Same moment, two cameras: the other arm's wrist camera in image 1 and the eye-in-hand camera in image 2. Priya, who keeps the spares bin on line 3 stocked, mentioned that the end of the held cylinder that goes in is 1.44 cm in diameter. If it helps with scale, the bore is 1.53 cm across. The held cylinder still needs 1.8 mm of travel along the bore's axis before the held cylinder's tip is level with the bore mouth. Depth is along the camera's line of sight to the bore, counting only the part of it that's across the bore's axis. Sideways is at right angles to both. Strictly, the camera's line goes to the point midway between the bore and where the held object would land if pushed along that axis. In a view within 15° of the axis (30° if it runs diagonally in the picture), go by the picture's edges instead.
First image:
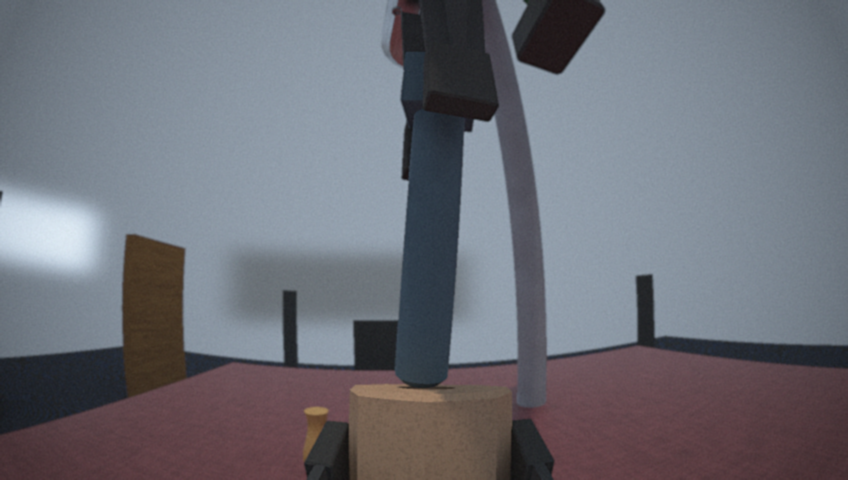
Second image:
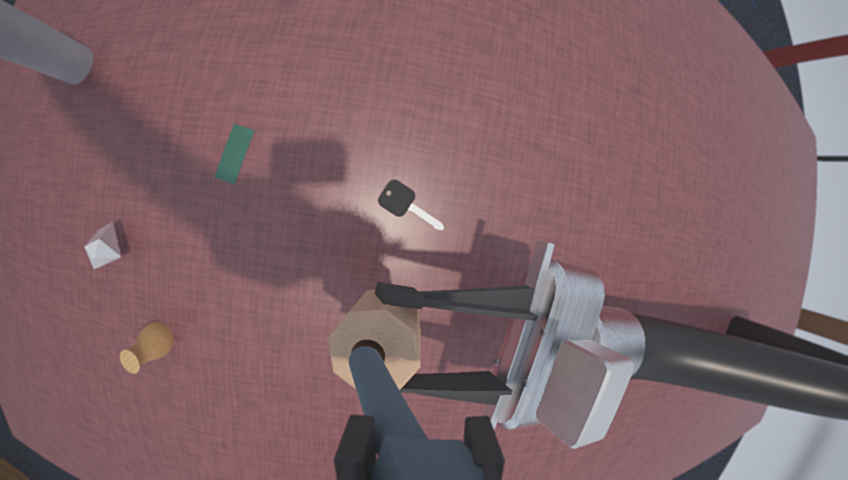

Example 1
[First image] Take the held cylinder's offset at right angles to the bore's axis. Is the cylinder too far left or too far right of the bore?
left
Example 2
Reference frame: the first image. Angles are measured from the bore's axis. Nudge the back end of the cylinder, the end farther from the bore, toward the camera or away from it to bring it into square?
Away from it
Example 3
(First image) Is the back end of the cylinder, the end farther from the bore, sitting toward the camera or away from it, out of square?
Toward the camera
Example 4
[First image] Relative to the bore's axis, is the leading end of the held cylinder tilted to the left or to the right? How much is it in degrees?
left, 3.4°
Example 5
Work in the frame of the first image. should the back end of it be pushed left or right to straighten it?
left
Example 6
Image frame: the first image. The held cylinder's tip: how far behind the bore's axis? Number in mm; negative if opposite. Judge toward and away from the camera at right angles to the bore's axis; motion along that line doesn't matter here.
+1
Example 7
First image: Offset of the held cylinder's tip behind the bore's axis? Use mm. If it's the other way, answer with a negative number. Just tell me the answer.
+1
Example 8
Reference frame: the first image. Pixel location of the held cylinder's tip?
[420, 381]
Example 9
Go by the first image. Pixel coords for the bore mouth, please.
[427, 387]
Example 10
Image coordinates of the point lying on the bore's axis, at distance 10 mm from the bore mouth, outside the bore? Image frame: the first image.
[427, 351]
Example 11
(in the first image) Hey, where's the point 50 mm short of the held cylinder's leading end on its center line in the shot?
[434, 197]
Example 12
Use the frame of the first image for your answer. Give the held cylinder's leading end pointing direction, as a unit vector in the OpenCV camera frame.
[-0.07, 1.00, -0.07]
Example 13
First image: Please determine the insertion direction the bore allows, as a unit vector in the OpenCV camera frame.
[-0.01, 0.93, -0.37]
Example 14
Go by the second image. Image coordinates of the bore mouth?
[368, 355]
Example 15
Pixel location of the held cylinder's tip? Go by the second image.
[364, 359]
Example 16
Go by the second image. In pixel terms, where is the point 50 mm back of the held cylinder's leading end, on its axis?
[390, 421]
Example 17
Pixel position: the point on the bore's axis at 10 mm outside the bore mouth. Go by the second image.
[364, 364]
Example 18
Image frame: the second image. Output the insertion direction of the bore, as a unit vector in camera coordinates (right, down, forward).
[-0.01, -0.04, 1.00]
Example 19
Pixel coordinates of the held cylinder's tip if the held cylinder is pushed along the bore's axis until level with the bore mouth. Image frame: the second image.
[364, 358]
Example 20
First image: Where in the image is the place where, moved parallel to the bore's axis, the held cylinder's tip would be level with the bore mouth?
[420, 387]
